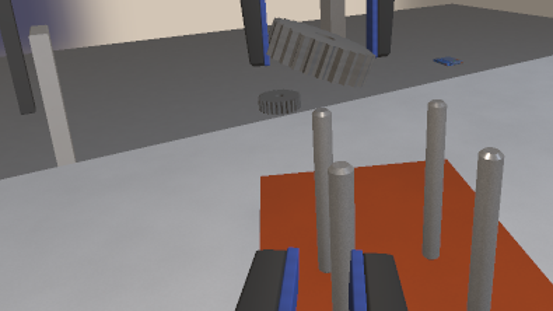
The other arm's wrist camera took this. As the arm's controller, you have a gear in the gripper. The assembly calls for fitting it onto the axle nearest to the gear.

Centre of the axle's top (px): (321, 109)
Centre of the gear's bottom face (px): (314, 66)
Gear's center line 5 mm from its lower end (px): (320, 49)
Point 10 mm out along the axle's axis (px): (320, 75)
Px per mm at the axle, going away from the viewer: 1.2
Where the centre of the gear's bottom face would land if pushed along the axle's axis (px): (316, 109)
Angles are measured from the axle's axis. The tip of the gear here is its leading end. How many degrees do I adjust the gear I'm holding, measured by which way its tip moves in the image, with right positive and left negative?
21°
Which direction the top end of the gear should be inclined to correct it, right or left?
It should be inclined to the left.
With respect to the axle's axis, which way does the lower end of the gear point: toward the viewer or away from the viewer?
Toward
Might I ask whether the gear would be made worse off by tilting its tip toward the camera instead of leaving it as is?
Yes
